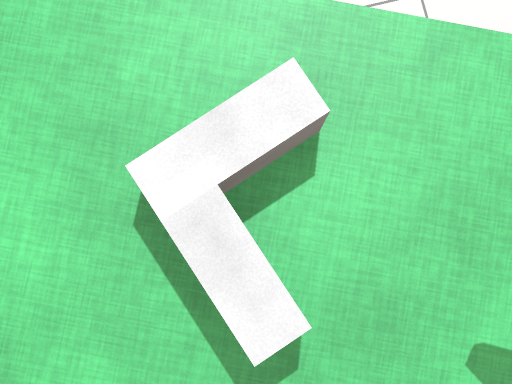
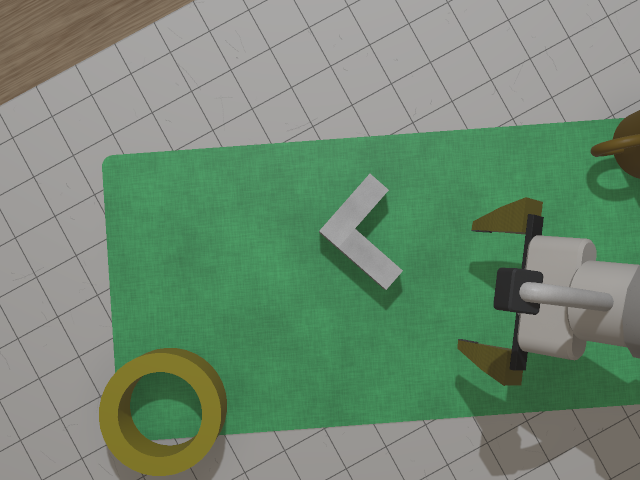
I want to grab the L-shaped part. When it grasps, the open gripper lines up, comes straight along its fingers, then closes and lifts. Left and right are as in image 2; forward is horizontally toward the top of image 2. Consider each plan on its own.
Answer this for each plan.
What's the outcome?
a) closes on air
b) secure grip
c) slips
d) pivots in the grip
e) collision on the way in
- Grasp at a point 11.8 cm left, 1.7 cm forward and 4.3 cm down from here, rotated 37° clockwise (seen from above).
b
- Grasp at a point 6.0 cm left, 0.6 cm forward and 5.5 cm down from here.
c
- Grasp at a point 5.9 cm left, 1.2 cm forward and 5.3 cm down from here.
c
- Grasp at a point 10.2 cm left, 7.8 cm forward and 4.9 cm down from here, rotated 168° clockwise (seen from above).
e
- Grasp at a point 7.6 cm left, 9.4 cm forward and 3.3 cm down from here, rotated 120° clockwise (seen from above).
b
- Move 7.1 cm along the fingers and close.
a
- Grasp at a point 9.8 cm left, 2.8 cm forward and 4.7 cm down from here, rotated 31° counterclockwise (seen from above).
e
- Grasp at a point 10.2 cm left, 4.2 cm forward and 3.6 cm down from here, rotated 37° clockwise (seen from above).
b
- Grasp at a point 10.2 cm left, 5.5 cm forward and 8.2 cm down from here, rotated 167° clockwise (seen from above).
e
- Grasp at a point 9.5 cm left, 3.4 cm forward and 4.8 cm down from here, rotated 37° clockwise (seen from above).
b
